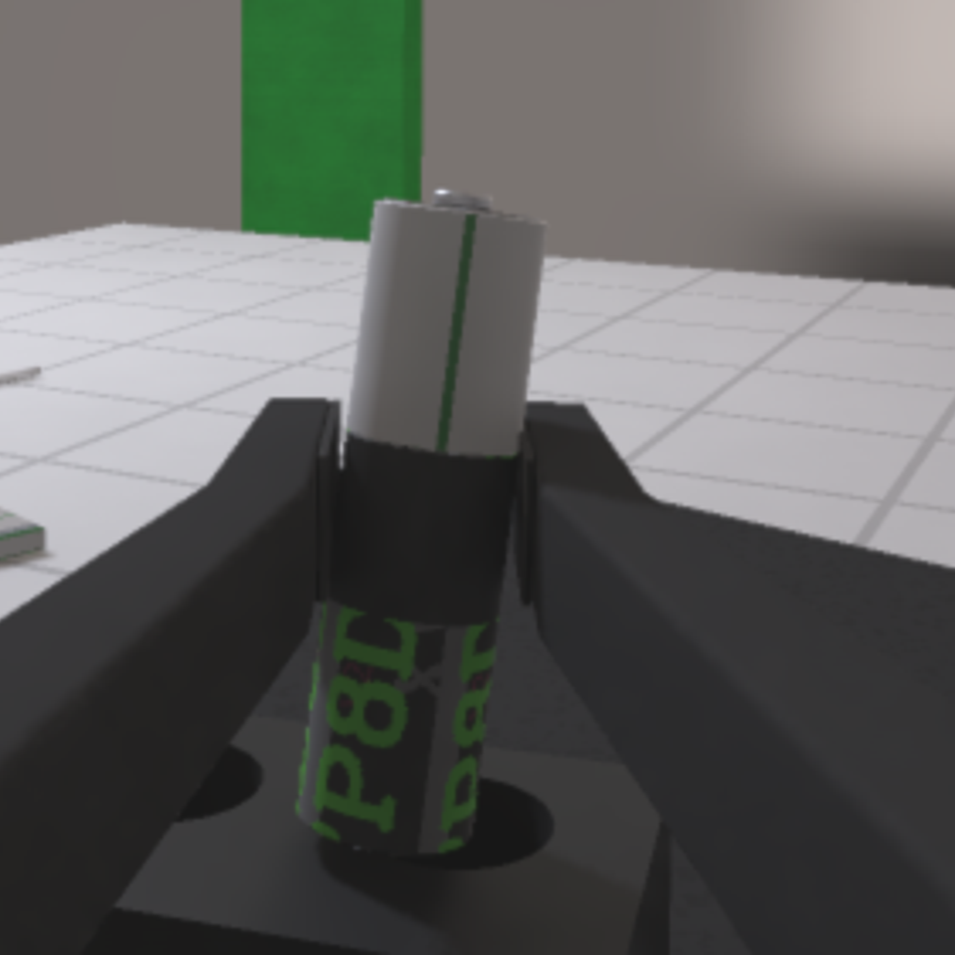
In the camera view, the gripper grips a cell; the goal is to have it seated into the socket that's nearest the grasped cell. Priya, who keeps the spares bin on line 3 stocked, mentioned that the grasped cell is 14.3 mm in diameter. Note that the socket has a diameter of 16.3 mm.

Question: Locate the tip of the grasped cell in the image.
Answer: [383, 823]
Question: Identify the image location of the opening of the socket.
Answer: [455, 819]
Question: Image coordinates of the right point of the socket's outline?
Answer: [554, 821]
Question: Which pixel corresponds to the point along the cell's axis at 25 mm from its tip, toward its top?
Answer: [423, 513]
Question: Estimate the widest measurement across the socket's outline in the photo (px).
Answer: 197
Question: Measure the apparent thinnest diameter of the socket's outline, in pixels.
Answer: 94
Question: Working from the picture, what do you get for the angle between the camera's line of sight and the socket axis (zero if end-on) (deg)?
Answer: 64
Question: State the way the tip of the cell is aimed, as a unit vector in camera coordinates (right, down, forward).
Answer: [-0.13, 0.99, -0.05]
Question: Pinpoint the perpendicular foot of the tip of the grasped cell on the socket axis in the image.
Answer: [455, 805]
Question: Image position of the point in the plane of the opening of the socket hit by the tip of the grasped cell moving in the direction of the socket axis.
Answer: [383, 838]
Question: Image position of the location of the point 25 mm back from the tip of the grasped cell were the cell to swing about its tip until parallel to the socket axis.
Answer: [386, 519]
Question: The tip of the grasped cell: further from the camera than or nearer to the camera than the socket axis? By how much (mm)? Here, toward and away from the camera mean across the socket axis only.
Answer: 3 mm nearer
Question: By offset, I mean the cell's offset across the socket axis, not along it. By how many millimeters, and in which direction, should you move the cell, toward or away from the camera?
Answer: 3 mm away from the camera
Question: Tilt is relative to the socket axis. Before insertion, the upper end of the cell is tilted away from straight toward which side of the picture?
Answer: Right
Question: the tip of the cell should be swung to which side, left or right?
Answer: right
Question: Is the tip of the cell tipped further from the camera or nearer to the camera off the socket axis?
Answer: nearer
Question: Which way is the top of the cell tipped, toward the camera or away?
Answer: away
